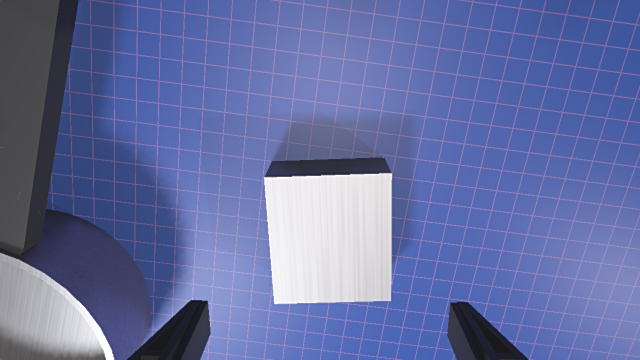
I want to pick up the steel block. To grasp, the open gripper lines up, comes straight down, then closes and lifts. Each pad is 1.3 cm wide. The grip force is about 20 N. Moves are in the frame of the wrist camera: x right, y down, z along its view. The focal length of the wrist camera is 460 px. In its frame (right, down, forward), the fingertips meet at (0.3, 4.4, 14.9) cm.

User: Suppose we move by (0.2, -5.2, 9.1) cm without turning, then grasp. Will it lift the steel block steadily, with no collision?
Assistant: No

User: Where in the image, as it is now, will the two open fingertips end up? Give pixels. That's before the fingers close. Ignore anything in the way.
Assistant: (255, 166) and (403, 166)
